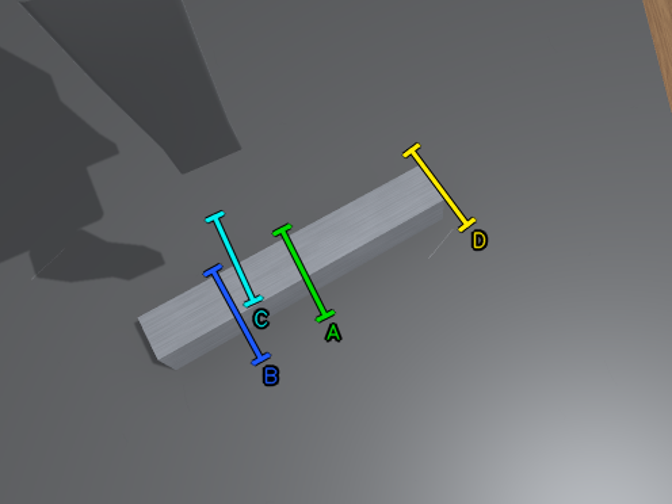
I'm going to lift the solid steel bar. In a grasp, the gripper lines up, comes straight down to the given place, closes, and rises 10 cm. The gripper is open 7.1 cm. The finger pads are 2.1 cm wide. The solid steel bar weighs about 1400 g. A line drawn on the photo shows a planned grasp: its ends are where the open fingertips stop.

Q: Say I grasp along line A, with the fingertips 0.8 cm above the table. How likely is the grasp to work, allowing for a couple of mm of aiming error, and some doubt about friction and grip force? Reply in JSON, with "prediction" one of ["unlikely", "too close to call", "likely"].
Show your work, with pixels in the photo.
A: Open fingertips: (282, 229) and (325, 316)
Way in: clear.
The fingers overlap it by 1.9 cm from their tips.
Width at the pads: 3.2 cm
Once gripped, the pads press on it head-on.
Weight: about 1400 g
Center of mass: (301, 264), 0.1 cm horizontally from the middle of where it's gripped
The pads can hold that.
Answer: {"prediction": "likely"}
